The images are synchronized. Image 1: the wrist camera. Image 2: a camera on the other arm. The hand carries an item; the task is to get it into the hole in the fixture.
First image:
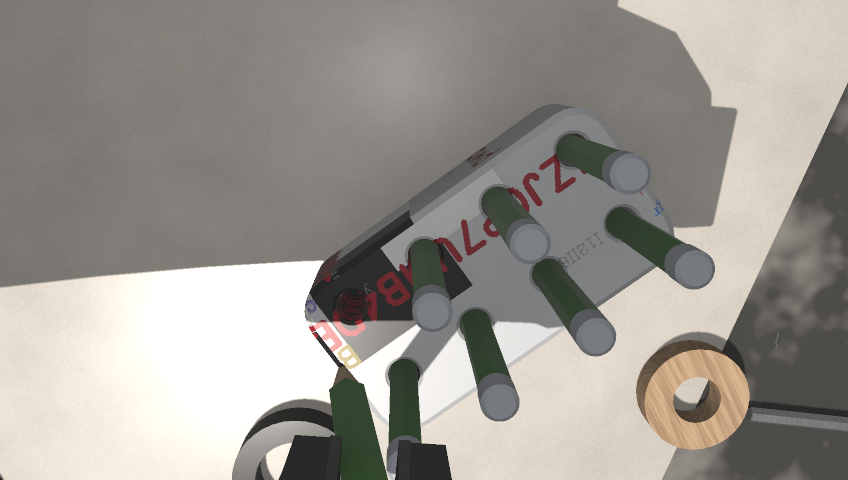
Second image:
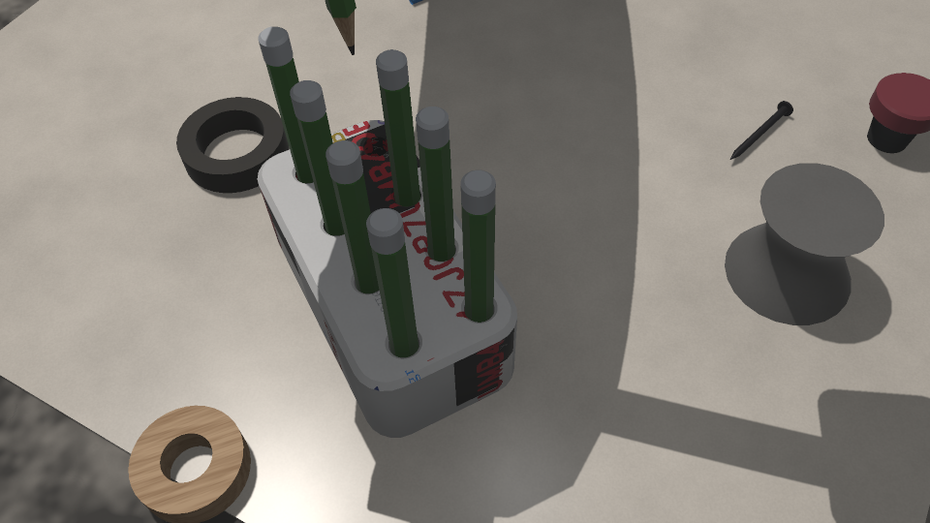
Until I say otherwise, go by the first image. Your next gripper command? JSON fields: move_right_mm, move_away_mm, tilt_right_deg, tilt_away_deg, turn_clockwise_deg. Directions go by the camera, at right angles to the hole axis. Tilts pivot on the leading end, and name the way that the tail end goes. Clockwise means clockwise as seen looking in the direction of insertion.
{"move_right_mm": -0.3, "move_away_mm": -3.1, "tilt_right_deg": -8, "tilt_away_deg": 1, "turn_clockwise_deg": 0}
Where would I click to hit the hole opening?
[351, 306]
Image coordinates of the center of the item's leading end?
[341, 364]
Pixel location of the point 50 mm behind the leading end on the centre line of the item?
[359, 455]
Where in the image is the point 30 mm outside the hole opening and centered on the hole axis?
[345, 337]
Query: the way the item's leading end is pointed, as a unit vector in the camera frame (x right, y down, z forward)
[-0.16, -0.19, 0.97]
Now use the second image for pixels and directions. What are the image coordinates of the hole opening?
[375, 144]
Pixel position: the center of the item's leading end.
[353, 54]
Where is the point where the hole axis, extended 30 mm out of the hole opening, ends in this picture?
[366, 83]
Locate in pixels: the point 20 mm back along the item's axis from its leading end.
[341, 9]
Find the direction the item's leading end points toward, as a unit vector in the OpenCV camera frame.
[0.05, 0.46, 0.89]
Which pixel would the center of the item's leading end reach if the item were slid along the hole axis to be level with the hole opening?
[367, 143]
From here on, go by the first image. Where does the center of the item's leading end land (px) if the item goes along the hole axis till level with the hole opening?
[350, 316]
